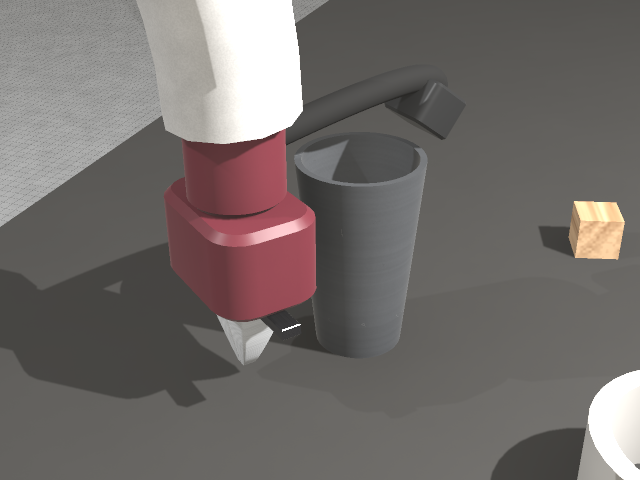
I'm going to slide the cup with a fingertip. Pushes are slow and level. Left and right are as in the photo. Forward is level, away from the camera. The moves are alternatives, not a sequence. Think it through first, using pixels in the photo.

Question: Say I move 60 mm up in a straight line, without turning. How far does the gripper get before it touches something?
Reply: Path of the gripper's tip: [246, 361] to [241, 262]
Height above the table: 9 mm to 69 mm
Nothing is in the way.
Answer: All the way

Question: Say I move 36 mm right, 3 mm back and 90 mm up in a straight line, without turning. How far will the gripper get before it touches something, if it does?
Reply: Path of the gripper's tip: [246, 361] to [312, 212]
Height above the table: 9 mm to 99 mm
After 36 mm, the body of the gripper hits the cup at [298, 168].
Answer: About 36 mm

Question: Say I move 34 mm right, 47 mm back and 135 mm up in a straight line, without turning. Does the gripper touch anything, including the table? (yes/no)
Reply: Path of the gripper's tip: [246, 361] to [305, 162]
Height above the table: 9 mm to 144 mm
Nothing is in the way.
Answer: no
